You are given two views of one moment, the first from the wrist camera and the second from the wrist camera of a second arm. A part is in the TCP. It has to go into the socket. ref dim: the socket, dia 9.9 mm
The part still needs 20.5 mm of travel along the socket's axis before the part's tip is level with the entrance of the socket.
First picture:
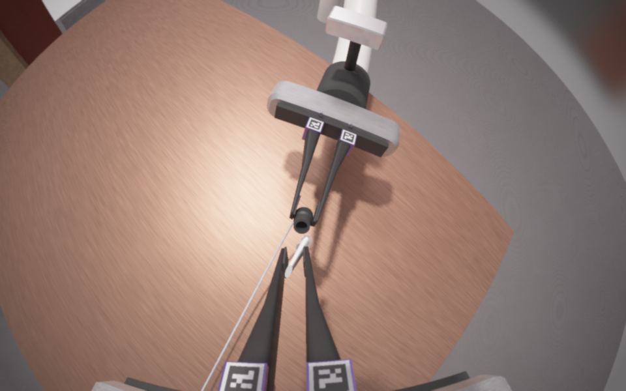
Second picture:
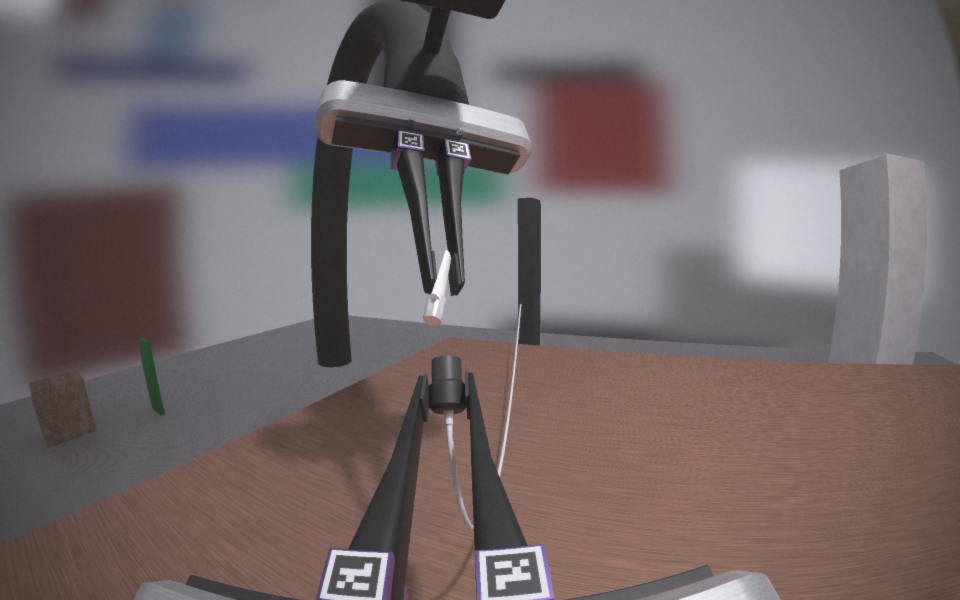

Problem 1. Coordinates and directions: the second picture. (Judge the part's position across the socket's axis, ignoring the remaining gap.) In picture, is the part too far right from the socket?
No
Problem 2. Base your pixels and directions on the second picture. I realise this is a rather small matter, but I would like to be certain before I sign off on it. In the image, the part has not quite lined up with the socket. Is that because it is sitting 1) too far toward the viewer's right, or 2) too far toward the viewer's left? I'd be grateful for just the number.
2
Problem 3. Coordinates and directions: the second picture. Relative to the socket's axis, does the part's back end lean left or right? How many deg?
Right, 12.3 degrees
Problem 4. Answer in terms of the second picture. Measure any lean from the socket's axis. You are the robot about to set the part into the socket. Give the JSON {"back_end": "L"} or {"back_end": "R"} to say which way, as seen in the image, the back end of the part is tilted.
{"back_end": "R"}
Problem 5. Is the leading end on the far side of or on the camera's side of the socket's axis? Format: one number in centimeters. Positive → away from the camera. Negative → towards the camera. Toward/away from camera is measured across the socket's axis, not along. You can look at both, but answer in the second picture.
-0.08
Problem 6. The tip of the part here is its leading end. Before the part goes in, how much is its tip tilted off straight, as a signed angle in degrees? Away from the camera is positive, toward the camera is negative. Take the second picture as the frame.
-3.9°
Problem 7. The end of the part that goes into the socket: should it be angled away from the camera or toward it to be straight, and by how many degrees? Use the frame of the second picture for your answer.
Away from the camera, 3.9°
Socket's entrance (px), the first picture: (301,226)
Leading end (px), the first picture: (307,240)
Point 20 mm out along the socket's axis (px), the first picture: (299,238)
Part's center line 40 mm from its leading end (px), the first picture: (288,271)
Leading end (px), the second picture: (432,320)
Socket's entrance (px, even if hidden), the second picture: (446,360)
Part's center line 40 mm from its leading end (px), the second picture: (447,258)
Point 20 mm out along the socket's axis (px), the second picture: (445,322)
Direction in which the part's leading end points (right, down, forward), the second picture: [-0.14, 0.81, -0.57]
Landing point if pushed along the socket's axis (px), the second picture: (432,360)
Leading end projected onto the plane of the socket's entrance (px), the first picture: (309,227)
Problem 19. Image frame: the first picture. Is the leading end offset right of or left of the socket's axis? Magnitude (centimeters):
Right, 0.63 cm
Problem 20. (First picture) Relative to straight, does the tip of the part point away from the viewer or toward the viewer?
toward
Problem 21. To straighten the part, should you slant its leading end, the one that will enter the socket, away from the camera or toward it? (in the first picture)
away
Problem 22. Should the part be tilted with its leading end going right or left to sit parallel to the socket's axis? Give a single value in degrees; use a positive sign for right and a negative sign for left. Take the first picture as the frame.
-12.6
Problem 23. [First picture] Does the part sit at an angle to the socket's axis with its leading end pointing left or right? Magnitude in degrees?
Right, 12.6 degrees
